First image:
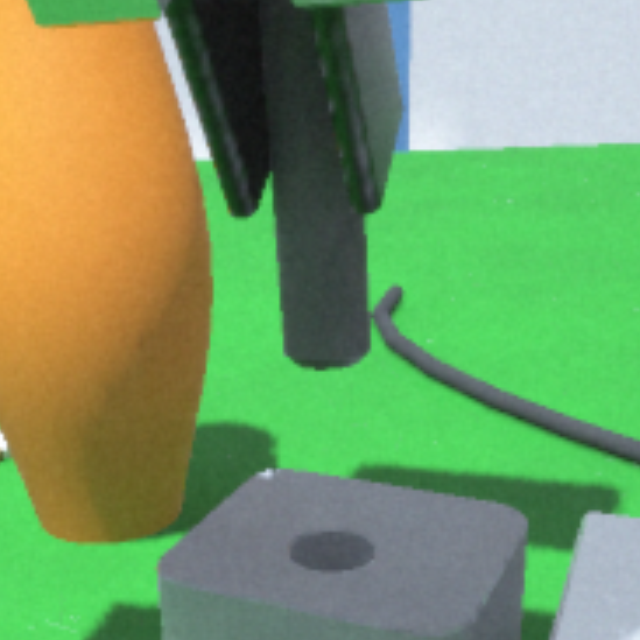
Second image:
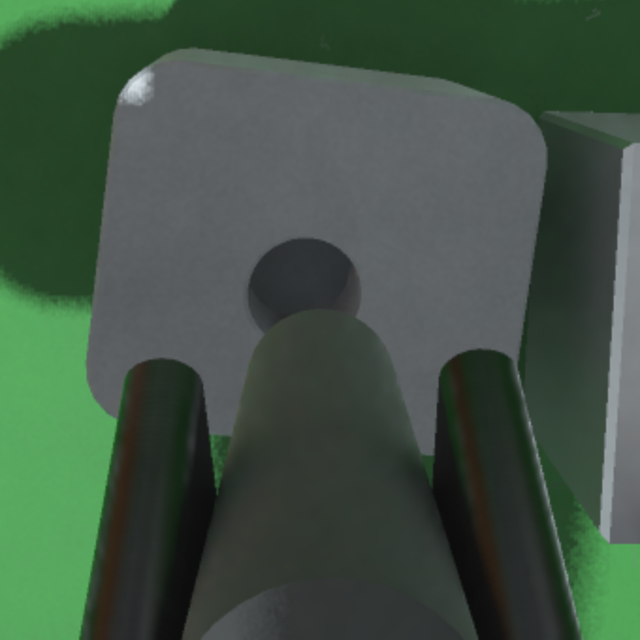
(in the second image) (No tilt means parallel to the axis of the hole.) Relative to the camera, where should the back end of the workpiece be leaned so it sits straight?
Away from the camera
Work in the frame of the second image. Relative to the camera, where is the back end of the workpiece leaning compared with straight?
Toward the camera
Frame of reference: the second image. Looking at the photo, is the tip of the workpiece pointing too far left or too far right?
It's pointing too far right.
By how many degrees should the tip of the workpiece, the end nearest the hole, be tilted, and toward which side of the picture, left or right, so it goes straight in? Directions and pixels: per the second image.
2.8° to the left
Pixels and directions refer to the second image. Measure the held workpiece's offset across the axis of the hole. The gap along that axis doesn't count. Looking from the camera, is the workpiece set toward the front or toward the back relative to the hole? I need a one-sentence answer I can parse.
It is set toward the front.
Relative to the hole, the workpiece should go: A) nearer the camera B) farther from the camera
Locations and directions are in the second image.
B
